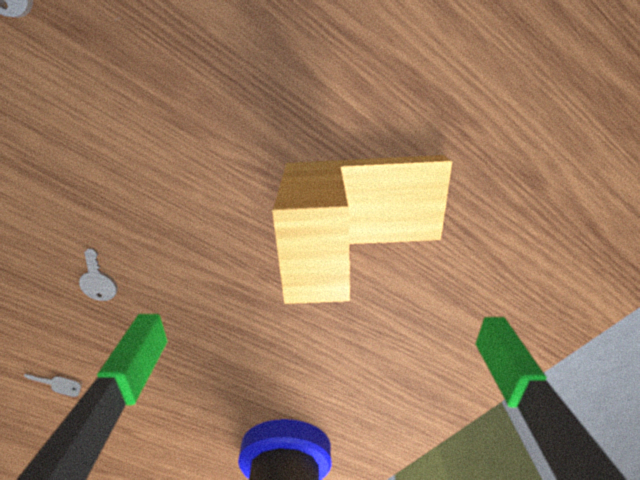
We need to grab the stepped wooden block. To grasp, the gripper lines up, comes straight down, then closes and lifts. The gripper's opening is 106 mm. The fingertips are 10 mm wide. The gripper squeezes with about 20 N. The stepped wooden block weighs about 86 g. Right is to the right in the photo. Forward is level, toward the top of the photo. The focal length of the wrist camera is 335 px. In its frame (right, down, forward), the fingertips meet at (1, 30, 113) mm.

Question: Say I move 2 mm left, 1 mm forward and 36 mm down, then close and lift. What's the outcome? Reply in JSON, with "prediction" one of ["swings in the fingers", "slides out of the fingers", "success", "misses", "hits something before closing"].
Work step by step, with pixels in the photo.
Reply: Open fingertips: (192, 265) and (438, 268)
Their height above the table: 73 mm
Way in: clear.
Between the pads: nothing. They close 6 mm short of it.
Answer: {"prediction": "misses"}
